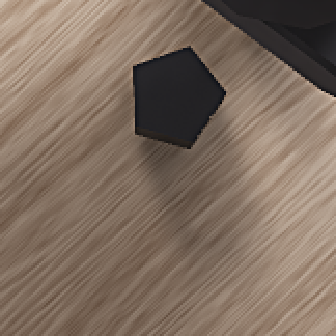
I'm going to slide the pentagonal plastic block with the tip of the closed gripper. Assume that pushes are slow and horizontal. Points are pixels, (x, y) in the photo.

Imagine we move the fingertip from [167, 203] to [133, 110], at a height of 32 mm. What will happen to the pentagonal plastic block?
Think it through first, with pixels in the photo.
In the photo, it goes mostly up.
The center of mass is at [174, 99].
The push's line passes left of the center of mass.
Pushing up, left of the center of mass, turns it clockwise.
Answer: It slides, and turns clockwise by about 30° (seen from above).
